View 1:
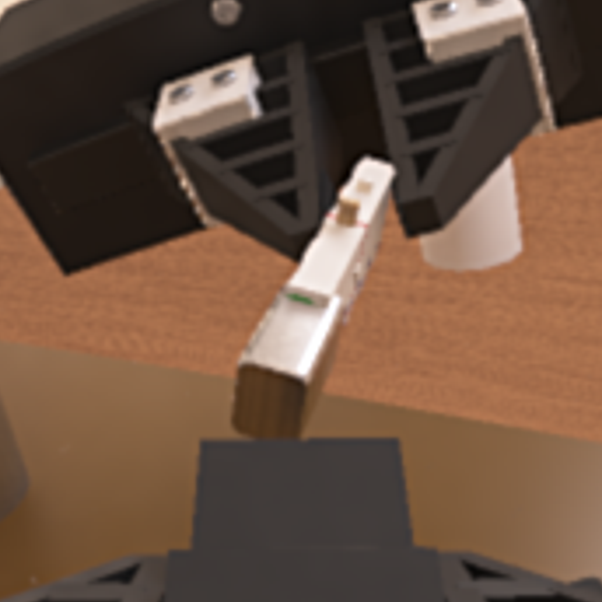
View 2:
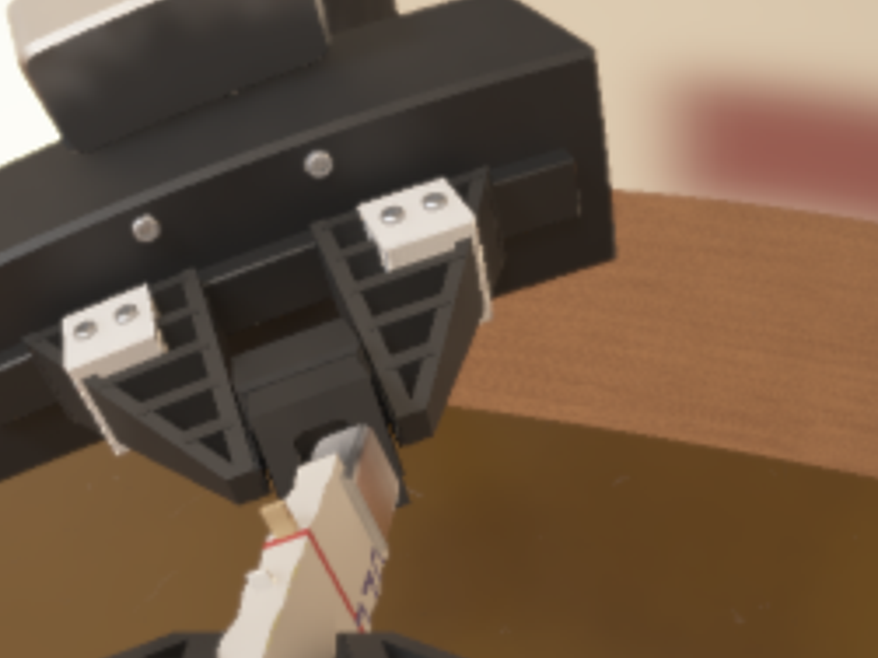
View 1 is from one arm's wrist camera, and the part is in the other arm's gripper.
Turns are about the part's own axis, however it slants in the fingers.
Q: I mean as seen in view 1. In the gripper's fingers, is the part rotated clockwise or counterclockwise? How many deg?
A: 28° clockwise

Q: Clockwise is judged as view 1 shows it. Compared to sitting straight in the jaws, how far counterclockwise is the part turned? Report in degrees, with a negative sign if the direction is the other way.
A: -28

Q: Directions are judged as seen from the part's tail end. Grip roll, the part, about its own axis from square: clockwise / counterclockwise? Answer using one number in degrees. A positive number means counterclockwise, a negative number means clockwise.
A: +28

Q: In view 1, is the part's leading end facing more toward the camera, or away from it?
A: toward

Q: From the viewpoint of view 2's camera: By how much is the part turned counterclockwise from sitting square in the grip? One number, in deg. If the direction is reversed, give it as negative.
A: +28
